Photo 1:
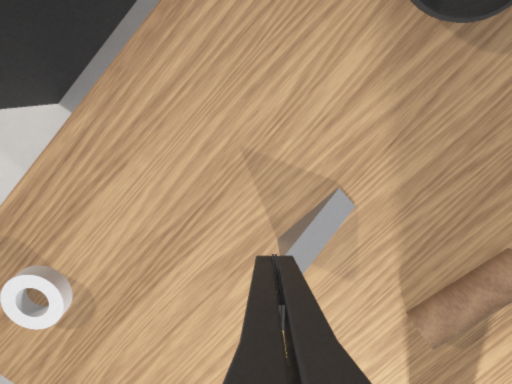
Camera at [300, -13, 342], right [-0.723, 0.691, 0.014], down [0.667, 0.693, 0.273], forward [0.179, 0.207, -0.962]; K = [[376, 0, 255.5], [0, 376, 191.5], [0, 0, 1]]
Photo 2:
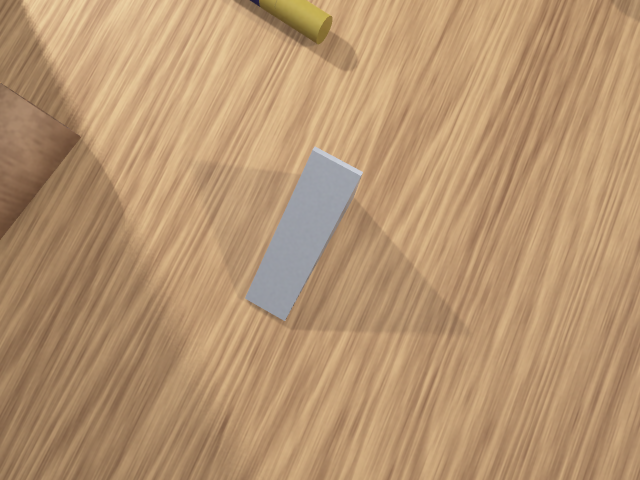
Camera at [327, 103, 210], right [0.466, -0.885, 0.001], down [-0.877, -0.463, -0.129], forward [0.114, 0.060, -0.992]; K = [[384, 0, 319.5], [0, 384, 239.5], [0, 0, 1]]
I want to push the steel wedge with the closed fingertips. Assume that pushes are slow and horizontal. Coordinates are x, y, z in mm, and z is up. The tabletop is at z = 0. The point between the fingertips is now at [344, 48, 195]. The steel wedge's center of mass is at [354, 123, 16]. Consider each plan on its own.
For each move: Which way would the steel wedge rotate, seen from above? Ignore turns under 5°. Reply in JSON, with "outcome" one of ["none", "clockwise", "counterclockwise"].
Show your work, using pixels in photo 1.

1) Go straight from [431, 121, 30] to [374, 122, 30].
Center of mass: [308, 236]
Path: [248, 293] to [294, 255]
The line of the push goes through the center of mass.
That leaves almost no lever to turn it.
Answer: {"outcome": "none"}

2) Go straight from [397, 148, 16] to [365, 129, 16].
Center of mass: [308, 236]
Path: [293, 281] to [304, 248]
The line of the push goes through the center of mass.
The fingertip meets that side 58° from head-on, so it slides along it, and the force ends up left of the center of mass.
That turns it clockwise.
Answer: {"outcome": "clockwise"}

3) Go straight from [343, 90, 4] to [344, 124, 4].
Center of mass: [308, 236]
Path: [293, 200] to [316, 225]
Looking along the push, its line passes 10 mm left of the center of mass.
Pushing on the left turns it clockwise.
Answer: {"outcome": "clockwise"}

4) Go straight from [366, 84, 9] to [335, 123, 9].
Center of mass: [308, 236]
Path: [271, 213] to [323, 220]
Looking along the push, its line passes 15 mm left of the center of mass.
Pushing on the left turns it clockwise.
Answer: {"outcome": "clockwise"}

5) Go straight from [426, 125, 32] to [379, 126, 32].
Center of mass: [308, 236]
Path: [254, 294] to [293, 262]
Looking along the push, its line passes 3 mm right of the center of mass.
That leaves almost no lever to turn it.
Answer: {"outcome": "none"}
